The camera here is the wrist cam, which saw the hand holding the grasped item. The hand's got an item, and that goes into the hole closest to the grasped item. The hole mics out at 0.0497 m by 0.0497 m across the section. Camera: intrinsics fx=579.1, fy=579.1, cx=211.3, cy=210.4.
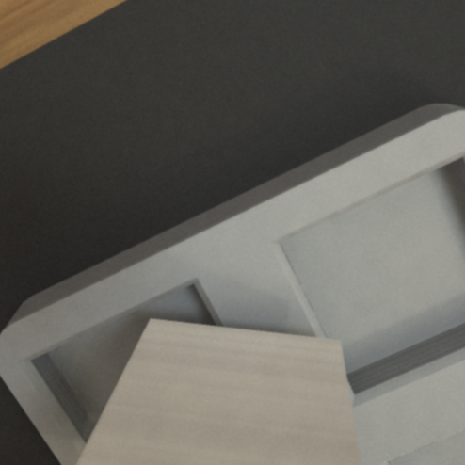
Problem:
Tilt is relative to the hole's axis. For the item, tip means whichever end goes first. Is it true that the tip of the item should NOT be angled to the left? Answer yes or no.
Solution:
no
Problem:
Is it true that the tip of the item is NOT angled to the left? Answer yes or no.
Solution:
yes
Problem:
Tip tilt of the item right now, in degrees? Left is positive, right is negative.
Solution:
-8°
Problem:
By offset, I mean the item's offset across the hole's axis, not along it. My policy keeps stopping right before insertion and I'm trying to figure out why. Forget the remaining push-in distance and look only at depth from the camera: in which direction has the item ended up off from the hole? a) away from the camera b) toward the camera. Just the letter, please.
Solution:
b
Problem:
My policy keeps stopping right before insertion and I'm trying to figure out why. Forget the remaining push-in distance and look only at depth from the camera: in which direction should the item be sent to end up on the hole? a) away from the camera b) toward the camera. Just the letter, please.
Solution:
a
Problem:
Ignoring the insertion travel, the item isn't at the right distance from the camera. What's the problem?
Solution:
It's too close to the camera.
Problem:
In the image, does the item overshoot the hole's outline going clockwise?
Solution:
Yes.
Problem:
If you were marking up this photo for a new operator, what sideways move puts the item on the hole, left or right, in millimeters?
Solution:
Left, 22.2 mm
